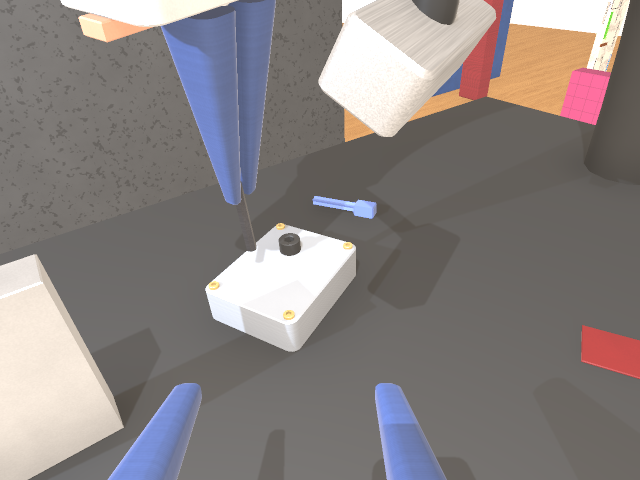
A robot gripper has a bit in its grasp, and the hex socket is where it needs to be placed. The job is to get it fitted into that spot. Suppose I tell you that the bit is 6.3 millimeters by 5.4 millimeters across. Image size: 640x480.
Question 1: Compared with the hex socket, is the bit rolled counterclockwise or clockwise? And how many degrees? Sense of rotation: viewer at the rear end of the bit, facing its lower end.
Hard to tell from this view: probably between 34° clockwise and 9° counterclockwise. I'd look again from closer, or from another side.
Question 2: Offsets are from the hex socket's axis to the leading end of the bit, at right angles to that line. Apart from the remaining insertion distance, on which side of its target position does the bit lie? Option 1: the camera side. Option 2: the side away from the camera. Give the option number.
1
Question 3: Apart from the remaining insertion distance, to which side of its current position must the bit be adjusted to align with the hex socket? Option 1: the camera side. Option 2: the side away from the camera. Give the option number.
2
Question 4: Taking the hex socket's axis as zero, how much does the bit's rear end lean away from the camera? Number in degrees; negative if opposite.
9
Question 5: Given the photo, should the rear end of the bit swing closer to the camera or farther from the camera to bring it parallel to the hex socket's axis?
closer
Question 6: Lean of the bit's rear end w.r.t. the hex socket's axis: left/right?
left
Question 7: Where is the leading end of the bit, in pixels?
(252, 249)
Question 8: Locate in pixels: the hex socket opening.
(289, 238)
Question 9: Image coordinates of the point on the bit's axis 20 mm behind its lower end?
(244, 219)
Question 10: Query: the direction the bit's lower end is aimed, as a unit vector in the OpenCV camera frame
[0.14, 0.89, 0.44]
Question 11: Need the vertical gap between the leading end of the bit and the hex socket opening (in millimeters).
6.6
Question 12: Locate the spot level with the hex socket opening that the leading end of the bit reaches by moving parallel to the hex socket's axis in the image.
(253, 258)
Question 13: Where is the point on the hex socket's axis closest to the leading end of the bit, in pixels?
(288, 230)
